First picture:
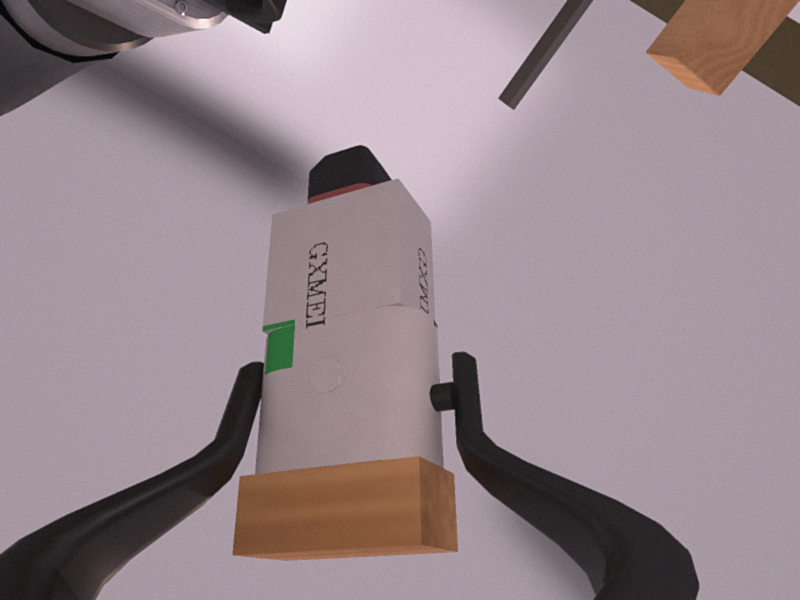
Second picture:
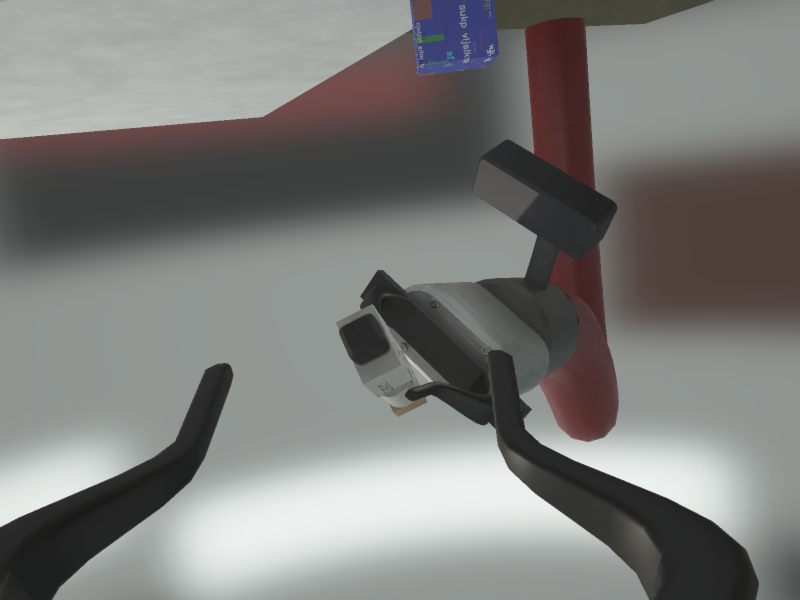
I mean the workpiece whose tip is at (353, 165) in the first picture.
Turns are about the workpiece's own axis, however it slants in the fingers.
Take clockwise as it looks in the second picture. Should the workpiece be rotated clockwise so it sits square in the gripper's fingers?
no
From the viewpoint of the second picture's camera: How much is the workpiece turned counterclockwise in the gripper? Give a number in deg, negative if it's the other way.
-19
